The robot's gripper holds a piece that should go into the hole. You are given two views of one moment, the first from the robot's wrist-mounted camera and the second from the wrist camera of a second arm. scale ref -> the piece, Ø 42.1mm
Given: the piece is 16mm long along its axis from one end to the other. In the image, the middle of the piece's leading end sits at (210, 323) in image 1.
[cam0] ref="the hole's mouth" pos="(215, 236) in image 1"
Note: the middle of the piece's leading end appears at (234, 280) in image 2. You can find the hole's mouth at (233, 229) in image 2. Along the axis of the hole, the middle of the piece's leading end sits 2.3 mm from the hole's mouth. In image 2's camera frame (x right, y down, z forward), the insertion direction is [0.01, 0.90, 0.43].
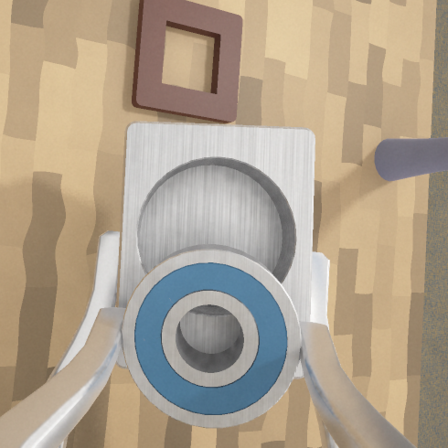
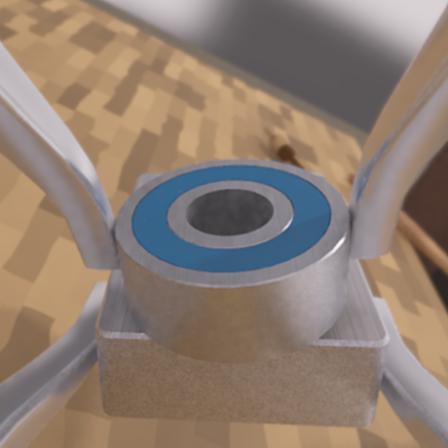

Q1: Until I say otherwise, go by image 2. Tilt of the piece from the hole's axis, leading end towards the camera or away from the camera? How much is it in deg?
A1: Away, 3 degrees
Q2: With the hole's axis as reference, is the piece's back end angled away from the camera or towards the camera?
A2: Towards
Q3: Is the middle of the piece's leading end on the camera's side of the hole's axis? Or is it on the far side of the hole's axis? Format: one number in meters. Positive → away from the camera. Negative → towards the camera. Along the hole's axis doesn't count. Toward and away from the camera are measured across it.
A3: -0.0231
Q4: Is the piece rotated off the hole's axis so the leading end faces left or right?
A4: Right
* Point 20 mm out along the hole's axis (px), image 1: (223, 237)
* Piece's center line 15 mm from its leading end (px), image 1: (209, 337)
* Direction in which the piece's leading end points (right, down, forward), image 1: [0.13, 0.02, 0.99]
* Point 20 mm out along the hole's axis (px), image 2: (237, 150)
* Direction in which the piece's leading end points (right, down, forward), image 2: [0.11, 0.87, 0.47]
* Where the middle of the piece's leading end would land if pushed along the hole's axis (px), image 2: (233, 290)
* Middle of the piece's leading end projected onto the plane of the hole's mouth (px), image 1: (209, 321)
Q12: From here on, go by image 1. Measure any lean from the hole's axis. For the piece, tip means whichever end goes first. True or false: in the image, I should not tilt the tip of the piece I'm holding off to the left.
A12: False
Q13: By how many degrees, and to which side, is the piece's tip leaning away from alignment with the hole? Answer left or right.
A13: 5 degrees, right
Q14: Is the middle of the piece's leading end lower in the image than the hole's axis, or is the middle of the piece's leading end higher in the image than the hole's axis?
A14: Lower
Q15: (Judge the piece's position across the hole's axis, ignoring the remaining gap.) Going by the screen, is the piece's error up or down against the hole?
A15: The error is down on the screen.
